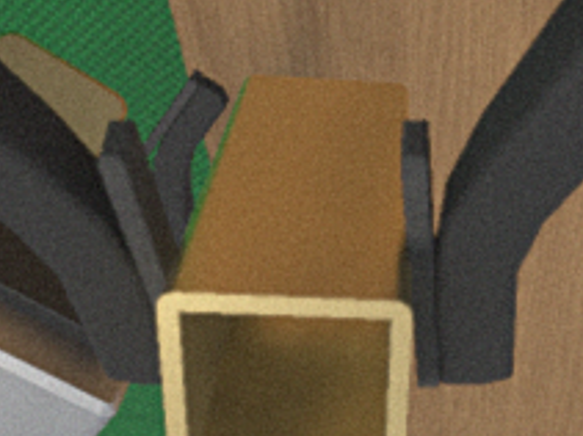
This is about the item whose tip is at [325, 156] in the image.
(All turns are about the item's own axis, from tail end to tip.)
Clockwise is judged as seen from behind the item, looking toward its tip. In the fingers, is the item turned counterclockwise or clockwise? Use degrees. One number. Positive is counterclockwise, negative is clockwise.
-4
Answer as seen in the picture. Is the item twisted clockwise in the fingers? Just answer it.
Yes
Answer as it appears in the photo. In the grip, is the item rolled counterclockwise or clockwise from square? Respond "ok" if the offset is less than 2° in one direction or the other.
Clockwise
